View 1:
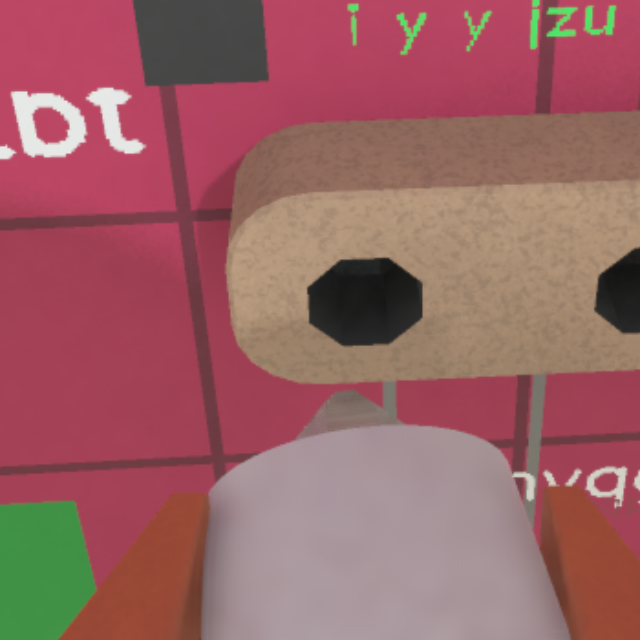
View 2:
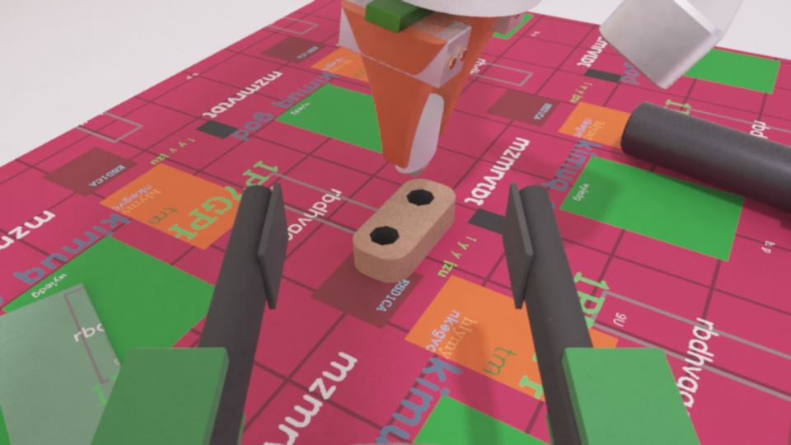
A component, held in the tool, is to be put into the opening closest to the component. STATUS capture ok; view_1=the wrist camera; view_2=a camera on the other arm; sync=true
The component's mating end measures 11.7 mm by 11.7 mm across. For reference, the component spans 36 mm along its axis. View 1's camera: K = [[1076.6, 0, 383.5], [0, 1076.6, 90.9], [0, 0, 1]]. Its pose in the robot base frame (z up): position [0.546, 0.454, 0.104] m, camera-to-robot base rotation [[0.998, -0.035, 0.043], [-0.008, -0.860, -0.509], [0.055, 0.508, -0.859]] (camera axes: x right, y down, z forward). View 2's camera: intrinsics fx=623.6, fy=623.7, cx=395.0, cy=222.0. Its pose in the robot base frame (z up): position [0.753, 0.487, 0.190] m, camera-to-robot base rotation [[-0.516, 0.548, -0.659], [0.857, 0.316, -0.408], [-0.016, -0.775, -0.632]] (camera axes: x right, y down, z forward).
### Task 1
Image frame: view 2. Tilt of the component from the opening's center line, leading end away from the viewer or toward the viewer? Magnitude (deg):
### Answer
9.0° away
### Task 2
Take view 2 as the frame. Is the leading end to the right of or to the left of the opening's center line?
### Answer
Left
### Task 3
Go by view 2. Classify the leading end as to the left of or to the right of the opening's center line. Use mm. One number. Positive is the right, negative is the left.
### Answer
-3.4
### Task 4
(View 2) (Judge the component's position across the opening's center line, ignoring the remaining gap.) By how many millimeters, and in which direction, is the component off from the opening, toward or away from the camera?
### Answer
4.8 mm away from the camera
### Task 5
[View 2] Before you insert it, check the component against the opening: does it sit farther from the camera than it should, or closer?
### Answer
Farther
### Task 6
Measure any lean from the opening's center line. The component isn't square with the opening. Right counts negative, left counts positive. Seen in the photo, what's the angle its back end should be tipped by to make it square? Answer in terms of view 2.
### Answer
6.1°
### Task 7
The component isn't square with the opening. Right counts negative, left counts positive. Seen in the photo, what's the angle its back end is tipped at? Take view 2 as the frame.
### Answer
-6.1°
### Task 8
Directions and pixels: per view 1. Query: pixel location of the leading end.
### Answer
[345, 409]
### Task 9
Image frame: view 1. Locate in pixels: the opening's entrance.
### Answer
[365, 303]
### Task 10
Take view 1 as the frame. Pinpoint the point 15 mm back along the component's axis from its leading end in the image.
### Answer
[362, 513]
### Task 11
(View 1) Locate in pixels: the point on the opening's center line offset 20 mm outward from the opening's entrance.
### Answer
[374, 448]
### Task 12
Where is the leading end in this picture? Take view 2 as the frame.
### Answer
[413, 173]
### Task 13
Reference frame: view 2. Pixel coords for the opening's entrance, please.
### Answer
[420, 197]
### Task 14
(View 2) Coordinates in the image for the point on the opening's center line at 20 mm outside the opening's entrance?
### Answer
[420, 161]
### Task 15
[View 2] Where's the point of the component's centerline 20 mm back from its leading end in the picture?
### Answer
[418, 140]
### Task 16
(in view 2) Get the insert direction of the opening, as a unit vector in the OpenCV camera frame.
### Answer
[0.02, 0.77, 0.63]
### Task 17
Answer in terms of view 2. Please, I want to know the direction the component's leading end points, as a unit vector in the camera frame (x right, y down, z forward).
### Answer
[-0.09, 0.66, 0.74]
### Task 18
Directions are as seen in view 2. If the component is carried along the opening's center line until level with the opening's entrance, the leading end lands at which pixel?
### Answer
[413, 191]
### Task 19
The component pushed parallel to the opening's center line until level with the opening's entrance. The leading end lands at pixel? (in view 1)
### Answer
[343, 340]
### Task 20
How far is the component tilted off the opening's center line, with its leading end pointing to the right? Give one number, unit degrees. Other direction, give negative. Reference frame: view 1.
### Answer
-4.9
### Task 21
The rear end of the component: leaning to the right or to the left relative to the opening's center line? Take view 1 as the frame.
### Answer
Right
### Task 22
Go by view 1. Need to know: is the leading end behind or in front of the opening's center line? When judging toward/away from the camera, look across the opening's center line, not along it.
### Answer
Behind
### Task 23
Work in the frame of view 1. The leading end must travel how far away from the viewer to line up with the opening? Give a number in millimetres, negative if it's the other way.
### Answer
-5.3
